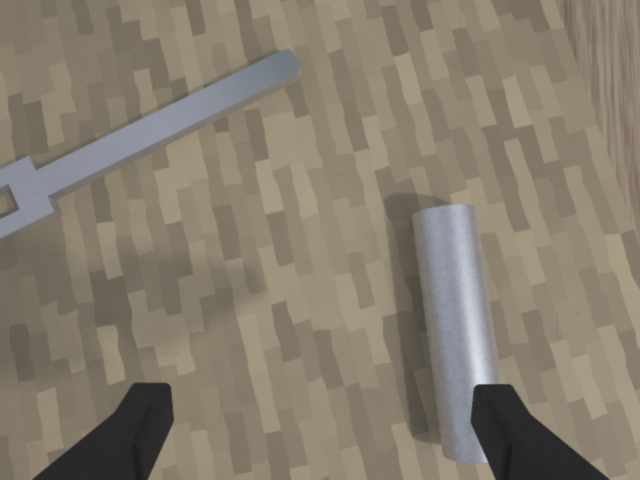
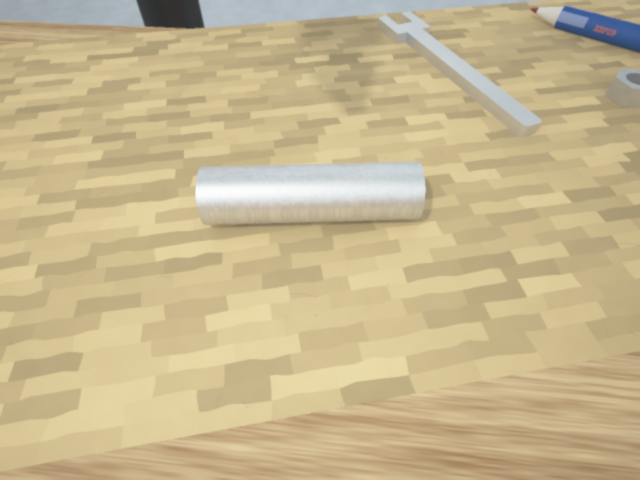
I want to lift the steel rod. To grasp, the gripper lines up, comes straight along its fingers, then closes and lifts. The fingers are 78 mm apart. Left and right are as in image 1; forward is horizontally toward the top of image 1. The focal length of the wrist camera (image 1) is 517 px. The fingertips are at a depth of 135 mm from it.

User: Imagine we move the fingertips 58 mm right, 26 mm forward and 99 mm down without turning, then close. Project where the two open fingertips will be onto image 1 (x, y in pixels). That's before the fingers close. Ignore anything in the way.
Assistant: (364, 308) and (534, 309)

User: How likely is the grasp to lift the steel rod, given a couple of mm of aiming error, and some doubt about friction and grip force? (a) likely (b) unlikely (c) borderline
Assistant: a

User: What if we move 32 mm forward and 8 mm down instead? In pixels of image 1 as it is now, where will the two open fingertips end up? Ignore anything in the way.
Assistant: (185, 283) and (458, 283)

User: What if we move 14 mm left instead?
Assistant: (119, 402) and (417, 404)

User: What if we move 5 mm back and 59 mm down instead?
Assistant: (217, 390) and (426, 391)
